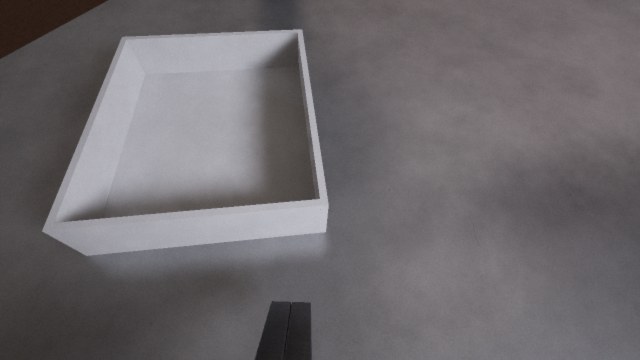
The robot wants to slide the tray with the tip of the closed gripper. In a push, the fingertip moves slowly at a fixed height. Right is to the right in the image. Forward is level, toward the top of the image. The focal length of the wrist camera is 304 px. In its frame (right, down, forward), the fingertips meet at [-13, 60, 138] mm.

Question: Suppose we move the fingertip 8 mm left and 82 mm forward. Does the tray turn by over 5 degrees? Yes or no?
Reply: Yes

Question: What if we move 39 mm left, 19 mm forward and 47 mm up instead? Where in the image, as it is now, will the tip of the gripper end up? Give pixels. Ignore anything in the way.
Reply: [175, 228]

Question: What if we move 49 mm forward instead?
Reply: [295, 213]
